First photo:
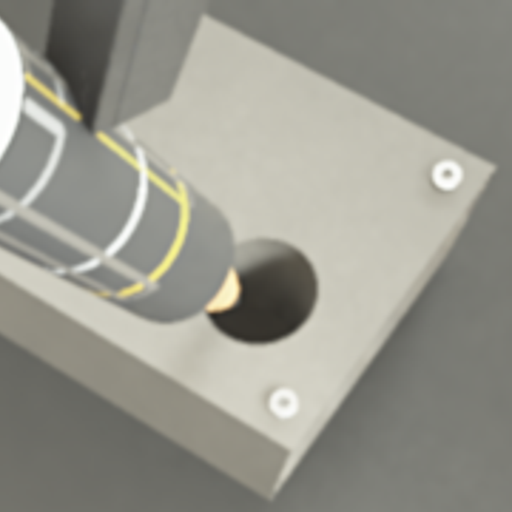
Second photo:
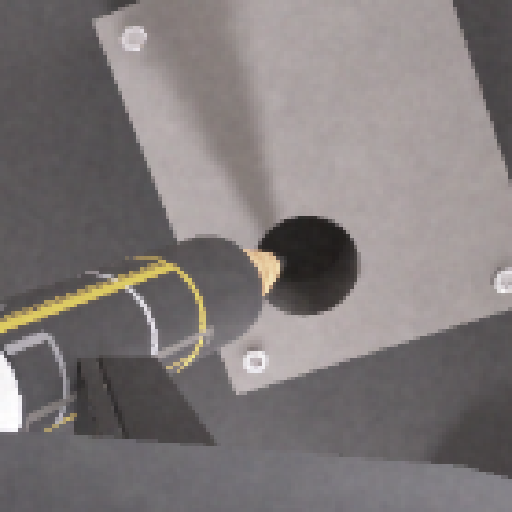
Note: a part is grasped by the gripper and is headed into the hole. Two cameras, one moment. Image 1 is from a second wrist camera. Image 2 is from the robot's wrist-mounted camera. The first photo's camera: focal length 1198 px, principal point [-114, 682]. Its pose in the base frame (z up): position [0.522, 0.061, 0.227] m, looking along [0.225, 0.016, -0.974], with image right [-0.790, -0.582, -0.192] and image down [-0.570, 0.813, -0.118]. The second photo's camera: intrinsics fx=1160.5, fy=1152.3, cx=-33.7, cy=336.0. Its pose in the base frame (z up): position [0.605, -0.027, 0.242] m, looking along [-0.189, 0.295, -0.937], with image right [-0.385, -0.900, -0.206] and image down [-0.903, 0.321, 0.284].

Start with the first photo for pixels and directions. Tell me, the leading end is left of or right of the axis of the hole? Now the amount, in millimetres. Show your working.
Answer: Leading end at [234, 300], hole at [259, 291]
Gap along the axis ≈ 0.5 mm
Pushed straight in, it lands at [233, 301]
Its miss has a component of 23.2 px left
Scale that way ≈ 6.22 px/mm
Offset = 23.2 / 6.22 = 3.7 mm
Final answer: Left, 3.7 mm
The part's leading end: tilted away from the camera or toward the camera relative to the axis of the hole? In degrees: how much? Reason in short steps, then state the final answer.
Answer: Leading end at [234, 300]
50 mm back along its center line: [123, 227]
If it were straight, that would be at [270, 127]
The difference has a component of 101.0 px toward the camera
At about 7.59 px/mm, that's 101.0 / 7.59 = 13.3 mm
Its back end leans asin(13.3 / 50) = 15° that way, so its leading end points away from the camera
Final answer: Away, 15°
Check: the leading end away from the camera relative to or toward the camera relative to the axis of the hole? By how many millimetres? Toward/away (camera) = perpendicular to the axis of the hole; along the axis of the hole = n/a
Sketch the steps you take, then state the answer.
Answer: The first photo: leading end at [234, 300], hole at [259, 291]
The second photo: leading end at [281, 260], hole at [305, 266]
Let g be the gap along the axis, d the offset away from the first photo's camera, and s the offset to the right in the first photo
s ≈ -3.7 mm
In the first photo it looks -2.0 mm out along the axis: 0.42 g + 0.91 d + 0.02 s = -2.0
In the second photo it looks -2.2 mm out along the axis: 0.24 g - 0.41 d + 0.88 s = -2.2
Solving: g = 0.4 mm, d = -2.3 mm
Final answer: Toward, 2.3 mm
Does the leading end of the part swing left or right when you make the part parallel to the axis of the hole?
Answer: Left
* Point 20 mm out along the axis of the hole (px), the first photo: [274, 232]
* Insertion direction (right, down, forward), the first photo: [0.19, 0.12, 0.97]
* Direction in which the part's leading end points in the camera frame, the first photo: [0.53, -0.08, 0.84]
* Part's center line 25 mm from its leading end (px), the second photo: [224, 284]
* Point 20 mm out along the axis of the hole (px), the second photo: [313, 293]
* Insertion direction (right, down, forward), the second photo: [0.21, -0.28, 0.94]
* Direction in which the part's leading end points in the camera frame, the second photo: [0.58, -0.21, 0.78]
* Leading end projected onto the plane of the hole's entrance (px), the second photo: [281, 259]
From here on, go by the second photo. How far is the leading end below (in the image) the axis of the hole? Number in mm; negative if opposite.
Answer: -0.9
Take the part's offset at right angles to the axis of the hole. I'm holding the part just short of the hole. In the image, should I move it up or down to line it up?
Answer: down
